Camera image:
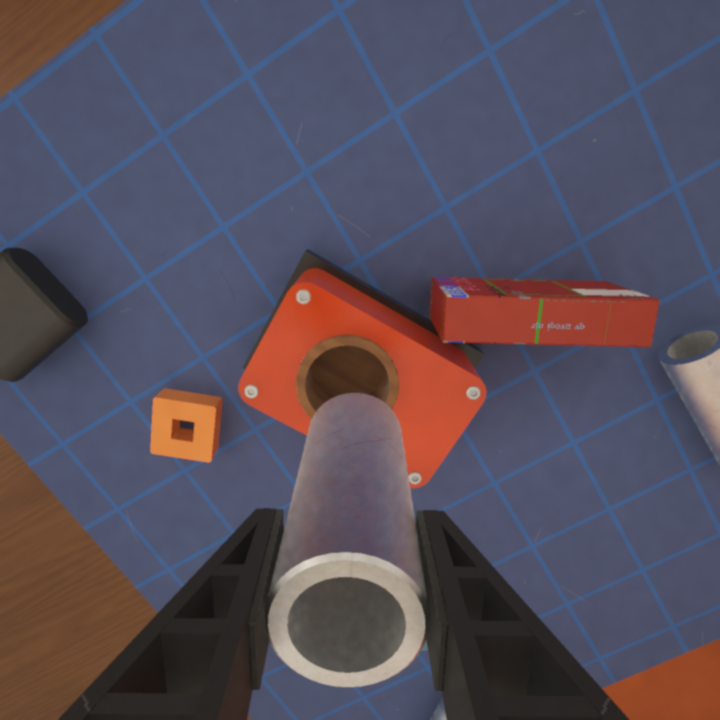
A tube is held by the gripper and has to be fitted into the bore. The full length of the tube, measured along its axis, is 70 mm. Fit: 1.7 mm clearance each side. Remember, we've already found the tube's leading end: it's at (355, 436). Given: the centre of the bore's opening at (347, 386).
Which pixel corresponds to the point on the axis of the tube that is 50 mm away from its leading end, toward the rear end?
(350, 547)
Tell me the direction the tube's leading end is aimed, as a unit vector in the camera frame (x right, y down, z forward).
[0.01, -0.30, 0.95]
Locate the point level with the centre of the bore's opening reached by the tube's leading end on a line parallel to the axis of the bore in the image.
(357, 389)
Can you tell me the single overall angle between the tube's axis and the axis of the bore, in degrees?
0 degrees
